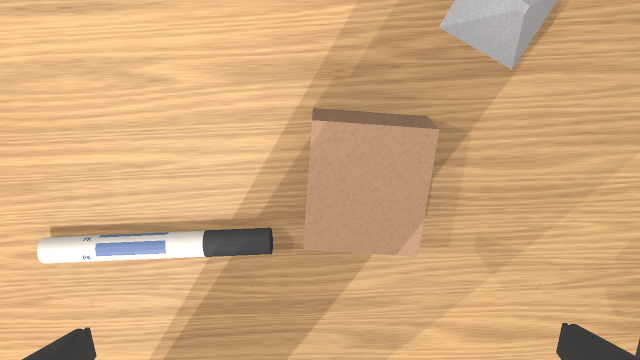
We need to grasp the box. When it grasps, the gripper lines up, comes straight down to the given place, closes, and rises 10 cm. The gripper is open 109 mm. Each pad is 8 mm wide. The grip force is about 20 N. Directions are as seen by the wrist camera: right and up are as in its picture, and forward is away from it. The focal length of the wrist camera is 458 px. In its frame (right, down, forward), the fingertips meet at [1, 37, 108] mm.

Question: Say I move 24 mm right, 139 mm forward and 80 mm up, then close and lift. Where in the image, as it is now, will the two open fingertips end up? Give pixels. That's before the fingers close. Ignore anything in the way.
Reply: [265, 101] and [468, 99]

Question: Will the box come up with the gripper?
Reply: No.
